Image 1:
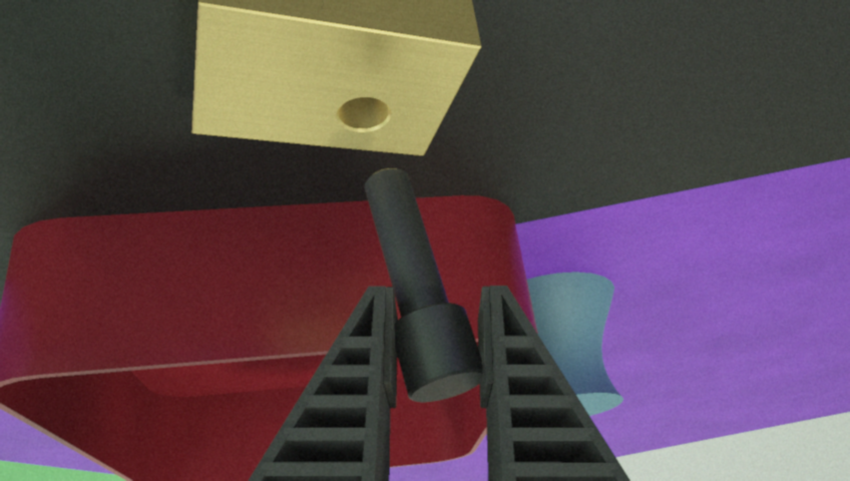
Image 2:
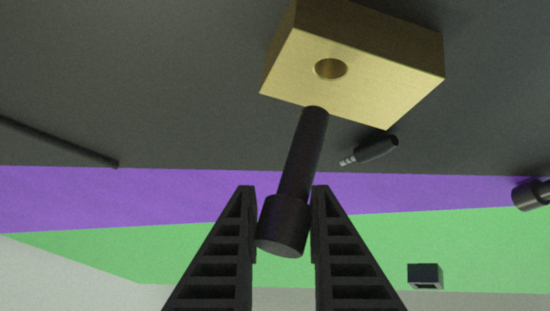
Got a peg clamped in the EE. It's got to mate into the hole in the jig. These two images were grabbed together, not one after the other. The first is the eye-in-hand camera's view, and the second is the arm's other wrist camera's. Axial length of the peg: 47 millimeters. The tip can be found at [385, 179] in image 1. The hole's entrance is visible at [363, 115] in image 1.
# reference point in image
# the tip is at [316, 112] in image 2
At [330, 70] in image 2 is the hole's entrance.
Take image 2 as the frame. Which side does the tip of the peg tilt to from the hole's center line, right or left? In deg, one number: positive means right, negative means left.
9

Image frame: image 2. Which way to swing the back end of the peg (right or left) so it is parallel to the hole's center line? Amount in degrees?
Right, 9°

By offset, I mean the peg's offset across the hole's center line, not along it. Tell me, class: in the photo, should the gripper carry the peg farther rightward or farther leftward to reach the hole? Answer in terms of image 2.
It should carry it farther rightward.

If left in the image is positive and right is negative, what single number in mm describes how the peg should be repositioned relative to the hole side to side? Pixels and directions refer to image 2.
-3.4 mm
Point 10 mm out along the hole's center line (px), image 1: [367, 151]
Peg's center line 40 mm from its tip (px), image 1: [438, 353]
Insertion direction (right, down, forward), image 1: [-0.11, -0.88, 0.47]
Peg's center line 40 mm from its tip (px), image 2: [283, 227]
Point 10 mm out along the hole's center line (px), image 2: [328, 93]
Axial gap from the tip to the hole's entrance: 17.9 mm
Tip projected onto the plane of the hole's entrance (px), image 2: [320, 69]
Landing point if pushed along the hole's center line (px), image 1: [379, 113]

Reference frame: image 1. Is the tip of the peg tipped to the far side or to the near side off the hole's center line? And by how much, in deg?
0°
